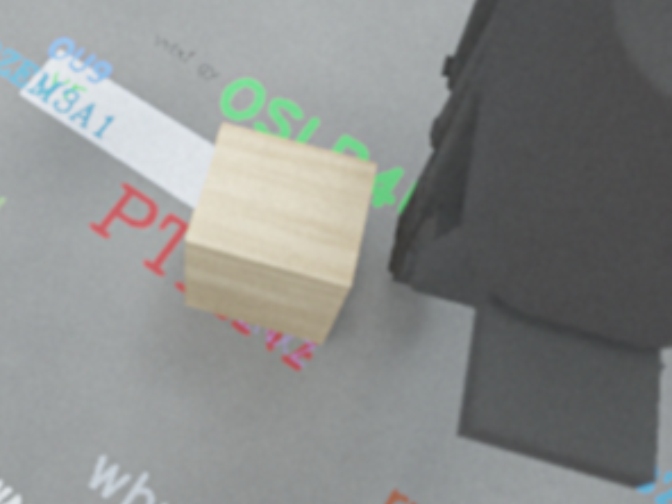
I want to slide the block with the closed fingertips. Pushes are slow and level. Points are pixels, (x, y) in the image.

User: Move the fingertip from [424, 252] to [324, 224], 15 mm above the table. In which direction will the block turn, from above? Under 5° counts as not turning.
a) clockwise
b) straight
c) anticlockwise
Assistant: c
